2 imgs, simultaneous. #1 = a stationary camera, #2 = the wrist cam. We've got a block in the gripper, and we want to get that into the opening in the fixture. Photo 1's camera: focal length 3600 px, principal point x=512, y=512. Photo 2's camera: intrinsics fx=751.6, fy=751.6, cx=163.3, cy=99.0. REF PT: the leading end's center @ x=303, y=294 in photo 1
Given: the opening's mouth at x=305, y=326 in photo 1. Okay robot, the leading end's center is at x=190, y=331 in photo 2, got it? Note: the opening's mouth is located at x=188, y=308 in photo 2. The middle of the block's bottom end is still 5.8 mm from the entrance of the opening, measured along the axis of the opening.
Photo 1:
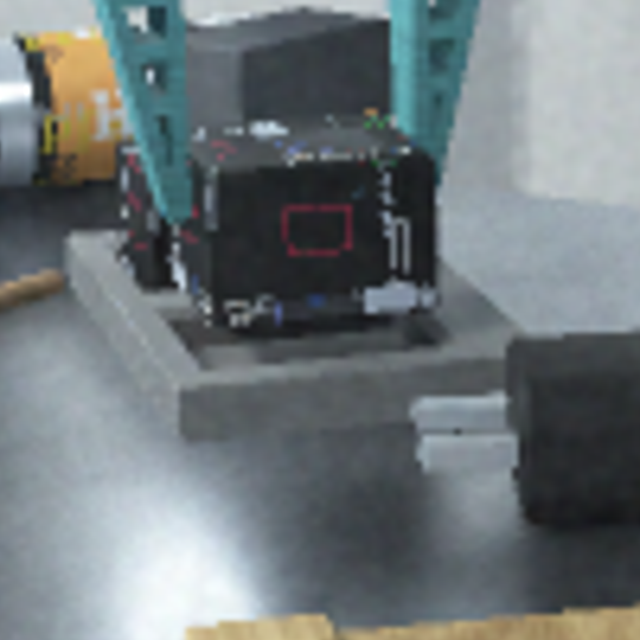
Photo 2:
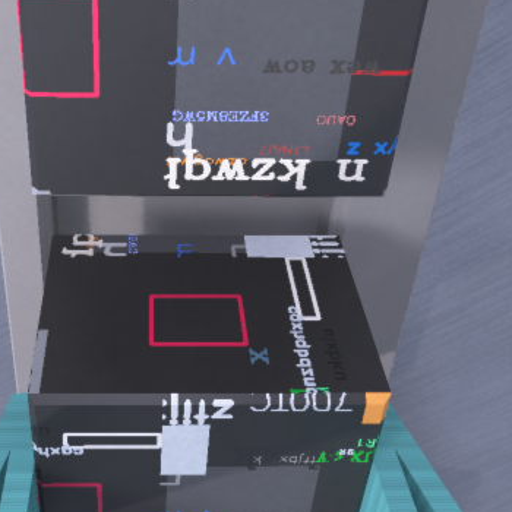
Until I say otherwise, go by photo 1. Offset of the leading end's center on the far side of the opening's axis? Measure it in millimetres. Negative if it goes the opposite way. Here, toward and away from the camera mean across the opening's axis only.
0.9
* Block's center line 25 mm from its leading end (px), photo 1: x=296, y=161
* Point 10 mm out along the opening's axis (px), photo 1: x=303, y=274
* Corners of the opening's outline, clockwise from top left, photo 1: x=167, y=310, x=392, y=288, x=450, y=343, x=212, y=367
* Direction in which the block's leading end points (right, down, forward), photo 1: [0.03, 0.95, 0.30]
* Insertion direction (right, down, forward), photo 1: [0.03, 0.95, 0.30]
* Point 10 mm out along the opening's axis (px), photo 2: x=191, y=356
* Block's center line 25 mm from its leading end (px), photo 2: x=200, y=478
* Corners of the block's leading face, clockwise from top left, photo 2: x=59, y=235, x=331, y=236, x=299, y=411, x=70, y=412
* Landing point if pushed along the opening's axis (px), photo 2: x=188, y=304
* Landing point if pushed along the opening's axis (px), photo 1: x=304, y=325
